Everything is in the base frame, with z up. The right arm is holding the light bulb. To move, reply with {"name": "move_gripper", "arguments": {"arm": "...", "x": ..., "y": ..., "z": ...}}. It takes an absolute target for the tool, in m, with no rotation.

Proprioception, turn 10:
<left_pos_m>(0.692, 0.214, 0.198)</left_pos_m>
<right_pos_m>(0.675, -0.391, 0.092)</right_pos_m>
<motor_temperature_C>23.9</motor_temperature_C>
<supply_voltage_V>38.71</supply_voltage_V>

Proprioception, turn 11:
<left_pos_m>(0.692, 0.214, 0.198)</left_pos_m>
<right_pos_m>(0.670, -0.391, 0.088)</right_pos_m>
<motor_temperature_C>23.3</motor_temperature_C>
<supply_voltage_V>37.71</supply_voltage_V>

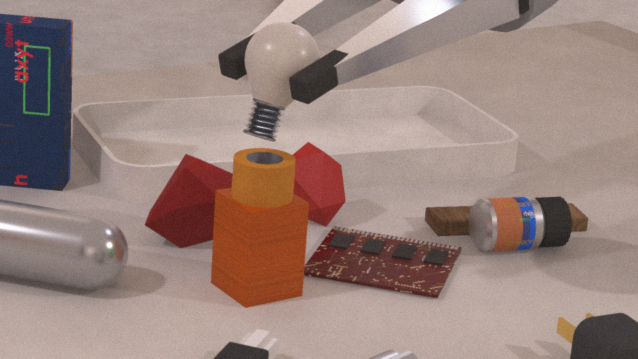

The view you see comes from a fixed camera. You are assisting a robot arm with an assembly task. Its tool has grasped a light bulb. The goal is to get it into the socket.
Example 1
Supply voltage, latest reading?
37.71 V

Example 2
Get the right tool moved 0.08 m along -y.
{"name": "move_gripper", "arguments": {"arm": "right", "x": 0.670, "y": -0.471, "z": 0.088}}
